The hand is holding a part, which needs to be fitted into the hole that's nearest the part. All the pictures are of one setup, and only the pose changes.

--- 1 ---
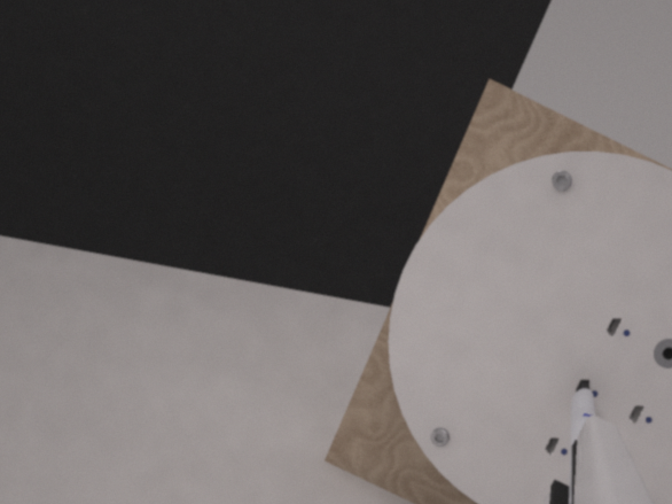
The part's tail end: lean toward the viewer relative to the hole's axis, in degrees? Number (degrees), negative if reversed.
0
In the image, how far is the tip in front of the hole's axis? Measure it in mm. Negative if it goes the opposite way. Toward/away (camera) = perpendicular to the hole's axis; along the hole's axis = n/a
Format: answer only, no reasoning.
0

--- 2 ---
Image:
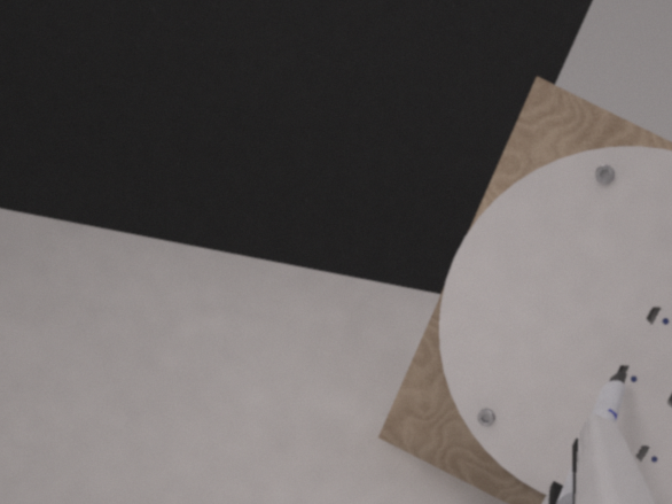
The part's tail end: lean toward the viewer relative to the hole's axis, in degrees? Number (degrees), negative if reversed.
-2
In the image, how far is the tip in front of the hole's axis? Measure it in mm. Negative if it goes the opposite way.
2

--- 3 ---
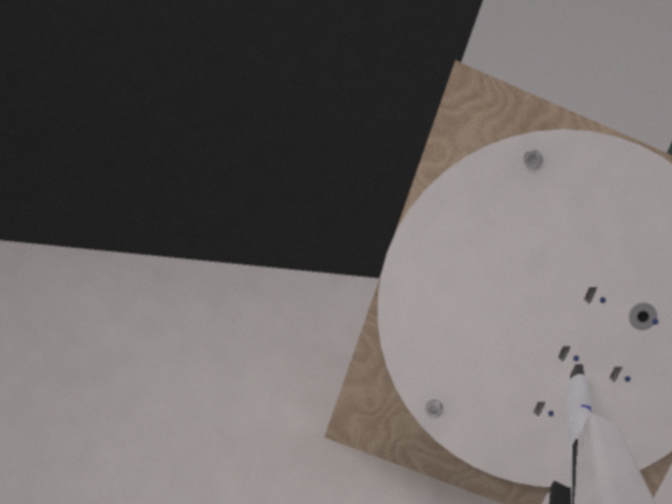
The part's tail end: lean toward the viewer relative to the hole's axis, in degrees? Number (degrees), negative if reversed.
1
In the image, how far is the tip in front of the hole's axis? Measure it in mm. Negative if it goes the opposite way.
-1

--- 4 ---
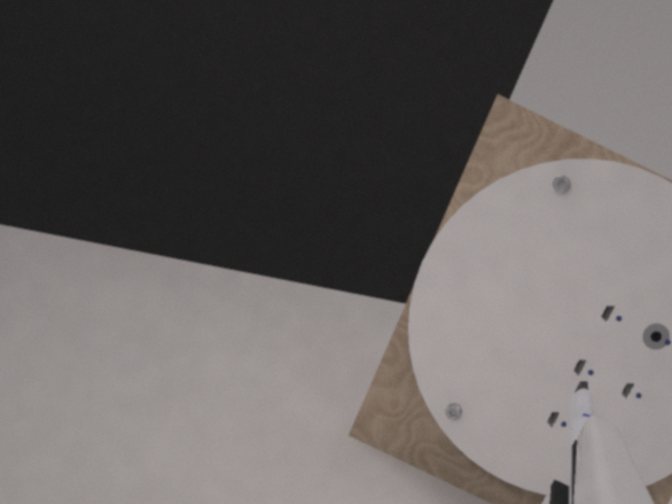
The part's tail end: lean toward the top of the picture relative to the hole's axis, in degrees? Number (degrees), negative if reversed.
0
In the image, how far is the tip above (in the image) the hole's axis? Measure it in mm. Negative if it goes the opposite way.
0

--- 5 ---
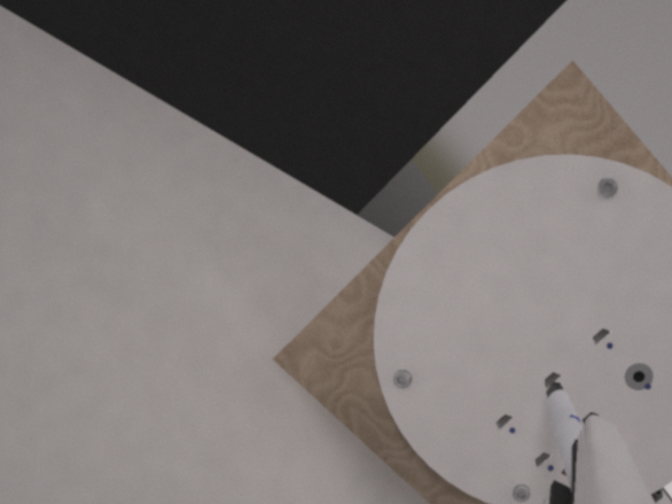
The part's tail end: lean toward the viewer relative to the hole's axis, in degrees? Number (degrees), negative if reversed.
3
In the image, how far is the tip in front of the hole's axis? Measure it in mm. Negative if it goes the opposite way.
0
